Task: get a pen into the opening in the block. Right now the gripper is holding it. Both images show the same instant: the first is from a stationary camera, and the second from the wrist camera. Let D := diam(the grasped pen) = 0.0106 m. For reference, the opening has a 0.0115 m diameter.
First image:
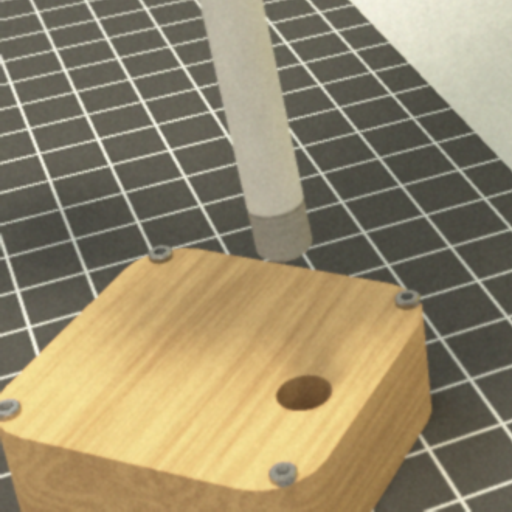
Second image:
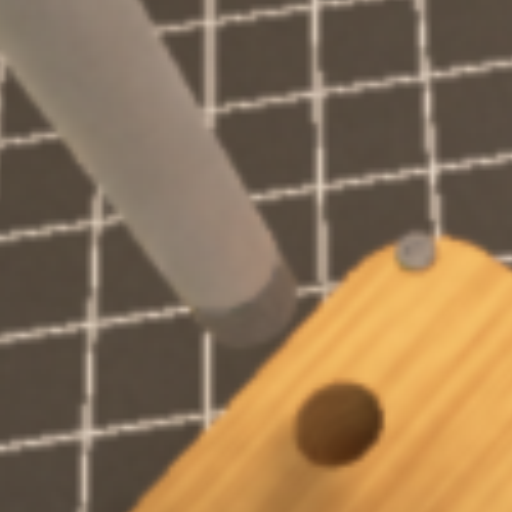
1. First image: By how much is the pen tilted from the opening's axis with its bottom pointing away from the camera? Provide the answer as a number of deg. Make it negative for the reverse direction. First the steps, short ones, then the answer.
If it were straight, the pen would be seen about 57° from end-on
It's seen about 59° from end-on
Its top leans 59 - 57 = 2° farther from the camera, so its bottom points closer to the camera
Final answer: -2
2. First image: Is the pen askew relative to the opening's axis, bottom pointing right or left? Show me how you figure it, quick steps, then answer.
Bottom at (285, 249)
30 mm back along its center line: (255, 110)
If it were straight, that would be at (265, 110)
The difference has a component of 10.5 px left
At about 5.59 px/mm, that's 10.5 / 5.59 = 1.9 mm
Its top leans asin(1.9 / 30) = 4° that way, so its bottom points right
Final answer: Right
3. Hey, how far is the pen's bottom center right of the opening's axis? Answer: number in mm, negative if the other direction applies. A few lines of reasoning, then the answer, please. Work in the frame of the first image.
Bottom at (285, 249), opening at (304, 392)
Gap along the axis ≈ 34.8 mm
Pushed straight in, it lands at (305, 393)
Its miss has a component of 1.8 px right
Scale that way ≈ 5.01 px/mm
Offset = 1.8 / 5.01 = 0.4 mm
Final answer: 0.4
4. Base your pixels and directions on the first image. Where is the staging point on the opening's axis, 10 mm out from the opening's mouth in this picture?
(298, 353)
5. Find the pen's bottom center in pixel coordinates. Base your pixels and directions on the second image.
(249, 303)
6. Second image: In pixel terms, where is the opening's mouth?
(338, 423)
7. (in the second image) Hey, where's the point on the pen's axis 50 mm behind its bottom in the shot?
(83, 46)
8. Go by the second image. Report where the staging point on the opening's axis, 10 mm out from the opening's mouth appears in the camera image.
(316, 393)
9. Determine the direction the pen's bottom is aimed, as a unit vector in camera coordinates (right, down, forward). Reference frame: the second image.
[0.02, 0.45, 0.89]
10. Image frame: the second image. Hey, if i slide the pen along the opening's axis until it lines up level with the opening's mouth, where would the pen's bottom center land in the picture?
(336, 422)
